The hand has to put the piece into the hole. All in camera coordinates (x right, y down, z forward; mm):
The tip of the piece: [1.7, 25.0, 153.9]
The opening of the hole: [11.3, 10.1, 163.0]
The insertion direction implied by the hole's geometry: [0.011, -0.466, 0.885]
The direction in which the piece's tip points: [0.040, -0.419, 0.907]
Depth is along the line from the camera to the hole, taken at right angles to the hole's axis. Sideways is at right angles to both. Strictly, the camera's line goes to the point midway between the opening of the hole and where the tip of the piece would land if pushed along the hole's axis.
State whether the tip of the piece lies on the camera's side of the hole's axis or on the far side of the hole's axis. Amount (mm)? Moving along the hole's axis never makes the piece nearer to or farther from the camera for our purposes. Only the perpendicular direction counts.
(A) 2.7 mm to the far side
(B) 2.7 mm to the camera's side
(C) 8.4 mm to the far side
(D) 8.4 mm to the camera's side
C
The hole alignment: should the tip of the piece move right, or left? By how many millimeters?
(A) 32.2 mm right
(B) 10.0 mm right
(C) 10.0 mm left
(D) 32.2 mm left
B
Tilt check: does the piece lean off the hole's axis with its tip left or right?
Right
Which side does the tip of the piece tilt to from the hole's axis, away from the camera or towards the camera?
Away
